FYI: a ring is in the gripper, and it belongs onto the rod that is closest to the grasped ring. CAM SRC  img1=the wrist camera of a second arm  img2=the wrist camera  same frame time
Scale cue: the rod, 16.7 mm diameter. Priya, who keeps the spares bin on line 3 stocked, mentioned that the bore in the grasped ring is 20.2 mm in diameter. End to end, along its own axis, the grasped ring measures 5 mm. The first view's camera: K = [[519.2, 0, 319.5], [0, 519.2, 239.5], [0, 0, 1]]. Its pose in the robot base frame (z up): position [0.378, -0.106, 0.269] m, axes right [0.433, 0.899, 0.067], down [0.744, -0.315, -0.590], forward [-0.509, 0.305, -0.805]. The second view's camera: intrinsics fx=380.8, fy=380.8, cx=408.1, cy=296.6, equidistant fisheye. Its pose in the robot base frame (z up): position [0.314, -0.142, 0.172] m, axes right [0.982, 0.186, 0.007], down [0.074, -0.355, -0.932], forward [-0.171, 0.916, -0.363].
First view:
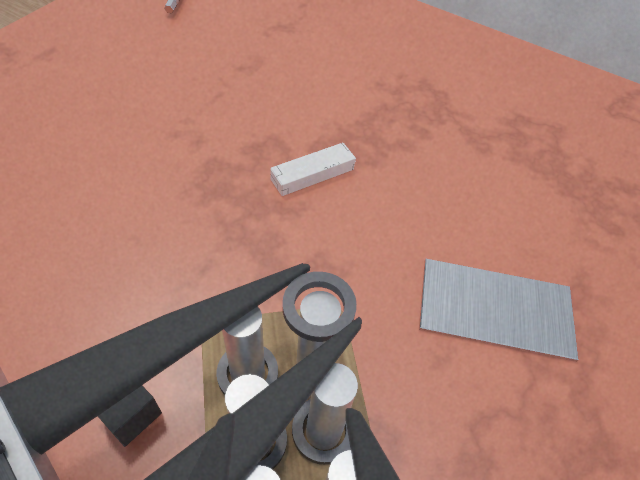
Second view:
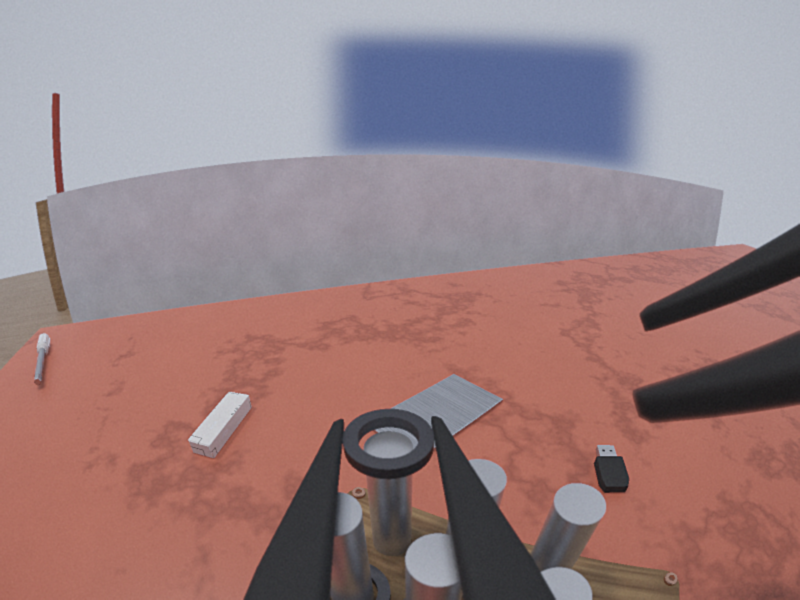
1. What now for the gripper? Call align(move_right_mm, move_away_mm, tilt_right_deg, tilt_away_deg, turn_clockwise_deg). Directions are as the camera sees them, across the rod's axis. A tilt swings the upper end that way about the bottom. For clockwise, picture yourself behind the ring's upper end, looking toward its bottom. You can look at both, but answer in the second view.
align(-0.1, 1.1, 0, 0, 0)

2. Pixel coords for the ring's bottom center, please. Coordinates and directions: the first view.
(319, 308)

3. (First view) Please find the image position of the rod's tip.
(320, 308)

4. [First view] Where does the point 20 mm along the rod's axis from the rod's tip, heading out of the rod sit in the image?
(324, 282)

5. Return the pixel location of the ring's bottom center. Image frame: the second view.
(388, 446)

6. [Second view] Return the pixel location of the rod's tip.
(388, 447)

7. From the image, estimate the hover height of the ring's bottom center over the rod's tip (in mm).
1 mm

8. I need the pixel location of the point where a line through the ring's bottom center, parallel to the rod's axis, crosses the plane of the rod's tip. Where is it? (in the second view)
(388, 449)

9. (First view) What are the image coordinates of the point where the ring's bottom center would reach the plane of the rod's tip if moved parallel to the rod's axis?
(318, 310)

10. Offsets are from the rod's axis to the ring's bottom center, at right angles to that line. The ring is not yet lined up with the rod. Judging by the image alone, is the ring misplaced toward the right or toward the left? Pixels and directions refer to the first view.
Toward the left

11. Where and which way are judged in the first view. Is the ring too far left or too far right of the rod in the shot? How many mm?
Left, 1 mm
